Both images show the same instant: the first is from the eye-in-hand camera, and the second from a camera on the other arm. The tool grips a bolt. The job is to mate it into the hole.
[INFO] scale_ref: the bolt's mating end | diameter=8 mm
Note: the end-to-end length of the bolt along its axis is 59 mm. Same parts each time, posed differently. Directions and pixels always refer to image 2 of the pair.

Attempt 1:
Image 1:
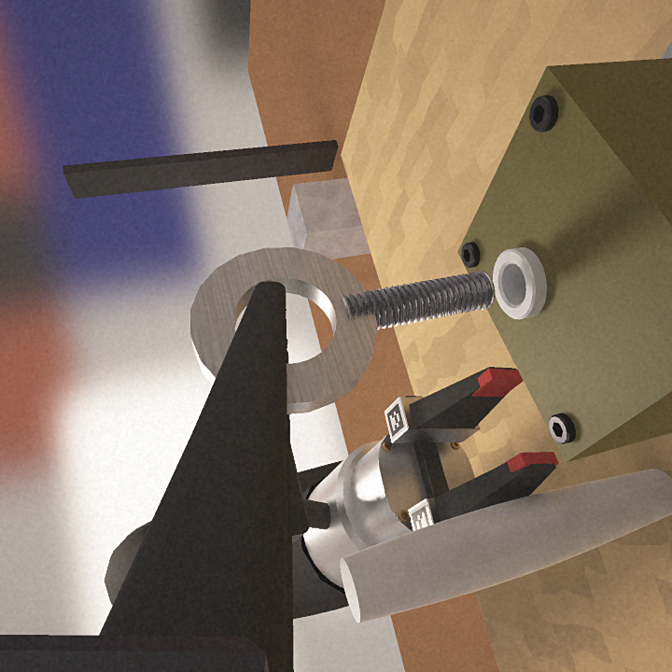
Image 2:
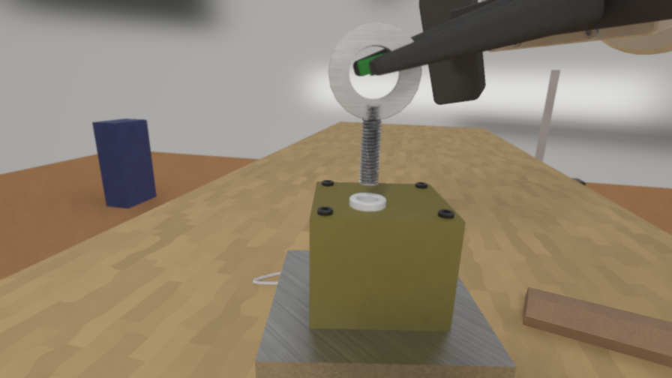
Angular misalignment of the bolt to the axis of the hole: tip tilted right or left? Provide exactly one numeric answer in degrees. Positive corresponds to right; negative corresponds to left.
0
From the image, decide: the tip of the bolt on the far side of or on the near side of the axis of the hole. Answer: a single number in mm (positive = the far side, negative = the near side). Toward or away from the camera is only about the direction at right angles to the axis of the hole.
0.0
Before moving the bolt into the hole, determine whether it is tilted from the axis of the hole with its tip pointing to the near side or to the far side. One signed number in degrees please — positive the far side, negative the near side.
0
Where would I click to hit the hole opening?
(367, 198)
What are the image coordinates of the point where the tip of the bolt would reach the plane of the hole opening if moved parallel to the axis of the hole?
(367, 198)
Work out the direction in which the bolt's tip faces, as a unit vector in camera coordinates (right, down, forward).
[-0.02, 0.96, 0.28]

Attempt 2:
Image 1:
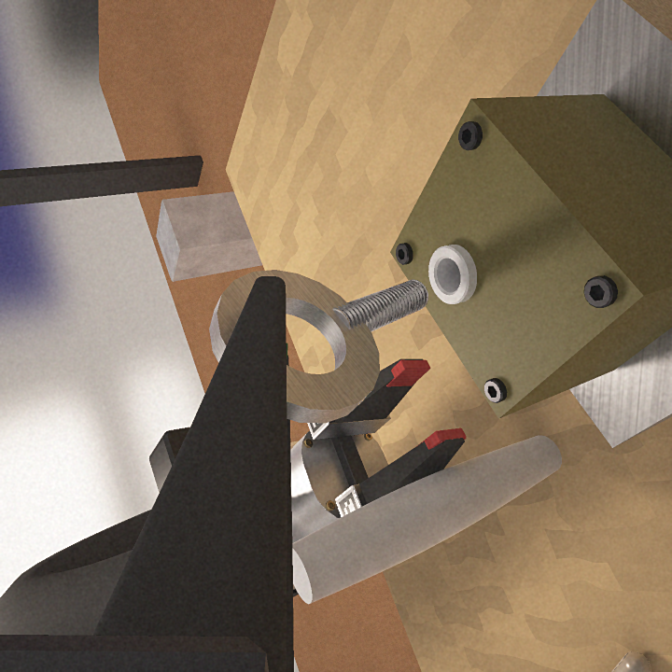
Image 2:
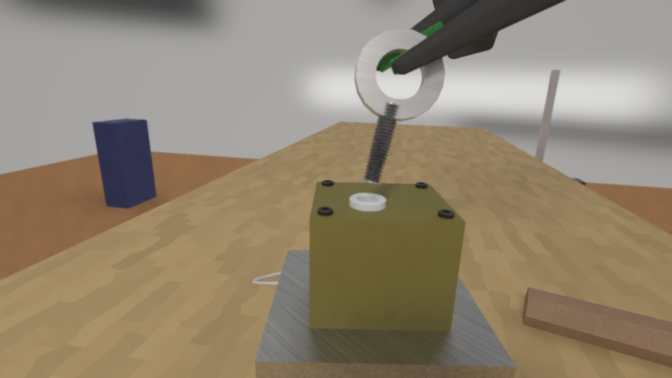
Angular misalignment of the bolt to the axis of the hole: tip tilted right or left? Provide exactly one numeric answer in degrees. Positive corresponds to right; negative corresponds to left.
-12
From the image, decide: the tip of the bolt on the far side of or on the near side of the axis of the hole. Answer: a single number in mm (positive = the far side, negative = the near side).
-4.7
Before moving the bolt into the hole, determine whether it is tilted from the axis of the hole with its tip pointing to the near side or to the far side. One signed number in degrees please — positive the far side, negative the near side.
-15
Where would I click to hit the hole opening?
(367, 198)
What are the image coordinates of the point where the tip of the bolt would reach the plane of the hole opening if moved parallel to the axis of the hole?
(369, 201)
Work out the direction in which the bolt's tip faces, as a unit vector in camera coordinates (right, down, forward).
[-0.25, 0.97, 0.05]

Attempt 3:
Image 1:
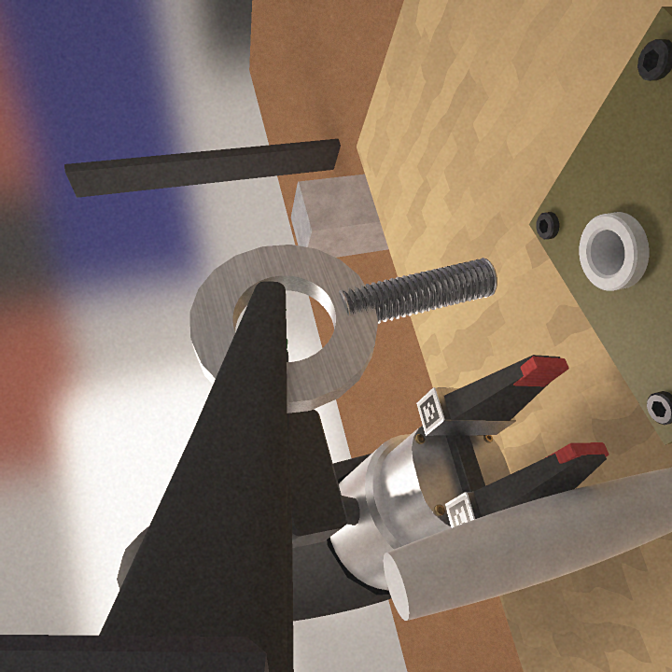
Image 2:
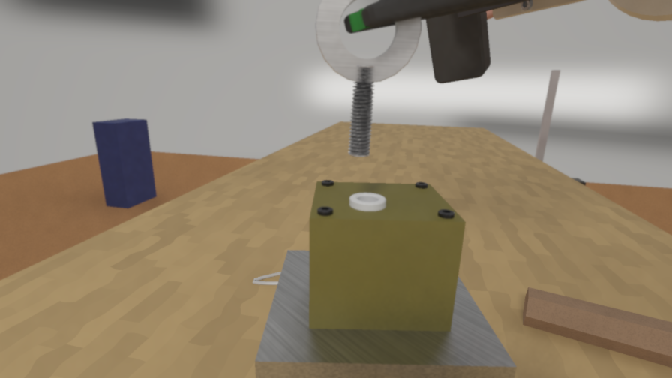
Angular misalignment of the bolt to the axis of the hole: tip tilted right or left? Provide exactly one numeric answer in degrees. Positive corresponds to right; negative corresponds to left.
-2
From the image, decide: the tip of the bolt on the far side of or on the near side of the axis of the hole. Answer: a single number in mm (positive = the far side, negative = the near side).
-9.3
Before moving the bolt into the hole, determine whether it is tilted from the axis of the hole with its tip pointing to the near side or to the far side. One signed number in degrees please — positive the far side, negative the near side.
3
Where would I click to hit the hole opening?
(367, 198)
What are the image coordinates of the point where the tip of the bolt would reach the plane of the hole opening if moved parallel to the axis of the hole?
(356, 205)
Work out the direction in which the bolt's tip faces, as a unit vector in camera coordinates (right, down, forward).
[-0.05, 0.94, 0.33]

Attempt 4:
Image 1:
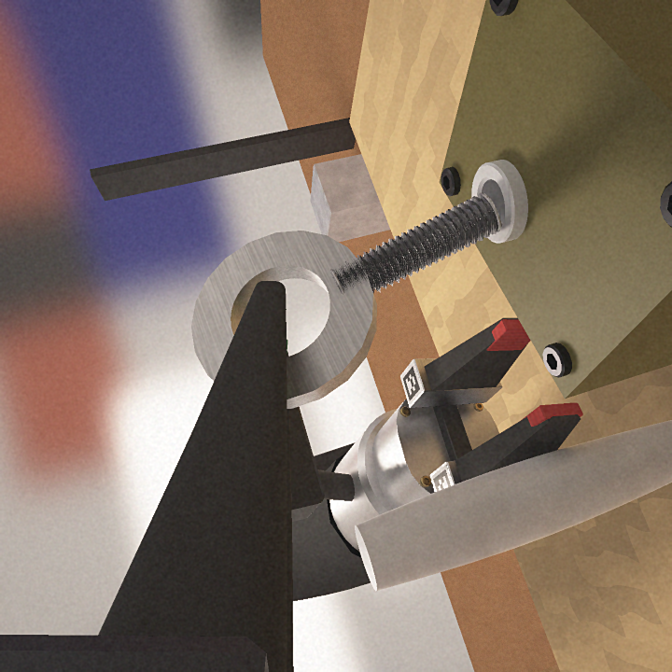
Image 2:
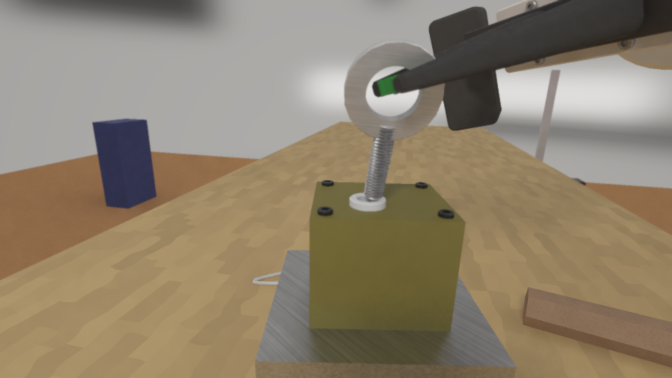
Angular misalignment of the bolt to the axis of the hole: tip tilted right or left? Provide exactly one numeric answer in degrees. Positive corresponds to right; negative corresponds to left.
-6
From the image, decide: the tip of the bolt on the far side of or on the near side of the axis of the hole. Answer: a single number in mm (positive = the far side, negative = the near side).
0.7
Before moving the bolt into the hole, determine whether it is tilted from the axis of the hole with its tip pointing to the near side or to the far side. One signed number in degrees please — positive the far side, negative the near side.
15
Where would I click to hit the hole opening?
(367, 198)
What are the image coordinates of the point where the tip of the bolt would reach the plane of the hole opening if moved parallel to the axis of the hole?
(373, 197)
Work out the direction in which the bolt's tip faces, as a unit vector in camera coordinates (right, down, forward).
[-0.10, 0.85, 0.52]

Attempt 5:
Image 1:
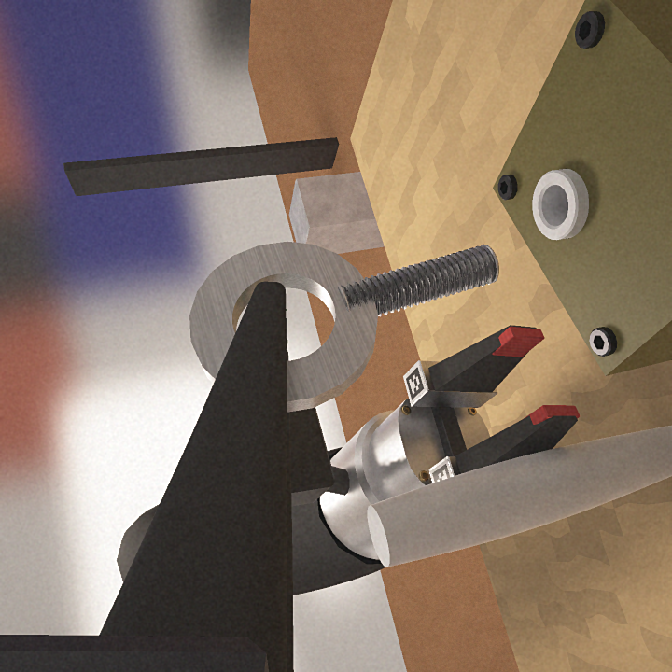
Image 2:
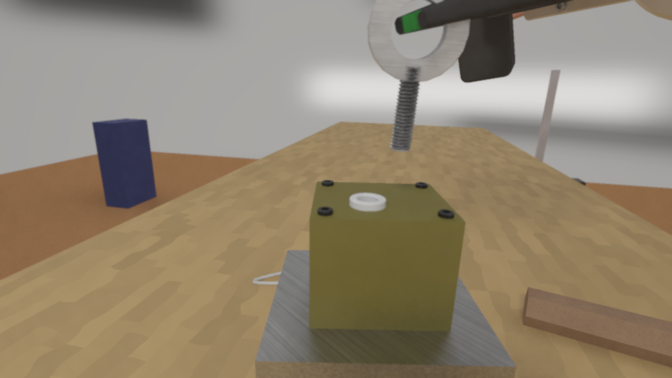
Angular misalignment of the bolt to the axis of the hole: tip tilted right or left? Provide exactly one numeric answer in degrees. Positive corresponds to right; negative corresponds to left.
-4
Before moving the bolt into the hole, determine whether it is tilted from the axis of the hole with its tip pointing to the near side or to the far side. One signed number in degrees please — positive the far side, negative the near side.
6
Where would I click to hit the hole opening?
(367, 198)
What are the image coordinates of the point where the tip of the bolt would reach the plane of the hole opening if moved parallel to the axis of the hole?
(396, 199)
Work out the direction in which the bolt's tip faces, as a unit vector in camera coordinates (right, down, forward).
[-0.07, 0.92, 0.39]

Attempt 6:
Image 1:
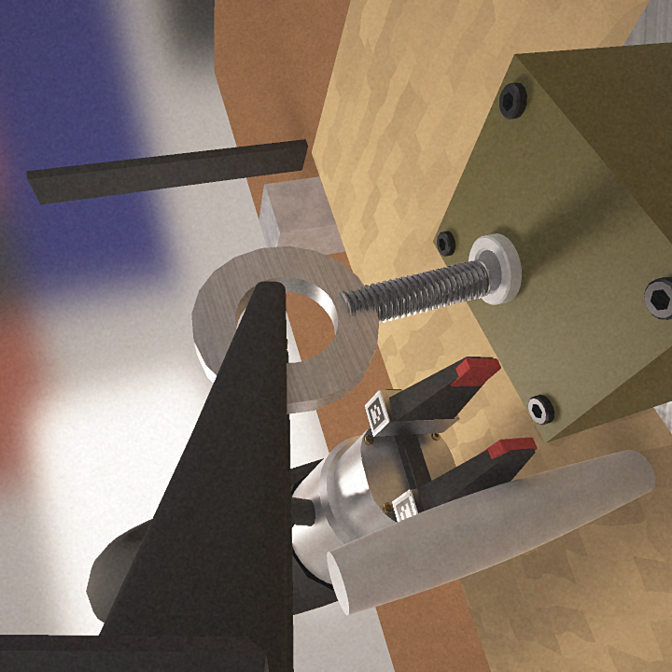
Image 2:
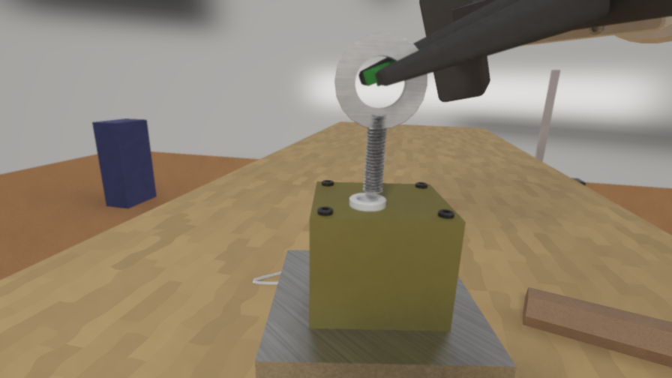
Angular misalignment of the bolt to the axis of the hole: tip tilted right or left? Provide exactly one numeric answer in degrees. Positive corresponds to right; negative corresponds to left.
-1
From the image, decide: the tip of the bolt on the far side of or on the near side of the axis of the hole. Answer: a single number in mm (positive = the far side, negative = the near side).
1.0
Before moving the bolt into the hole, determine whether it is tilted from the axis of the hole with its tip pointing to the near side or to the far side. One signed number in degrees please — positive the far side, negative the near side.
1
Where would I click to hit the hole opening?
(367, 198)
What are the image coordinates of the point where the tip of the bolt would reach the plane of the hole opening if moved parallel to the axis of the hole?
(372, 197)
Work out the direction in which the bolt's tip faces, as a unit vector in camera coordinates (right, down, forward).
[-0.03, 0.95, 0.30]
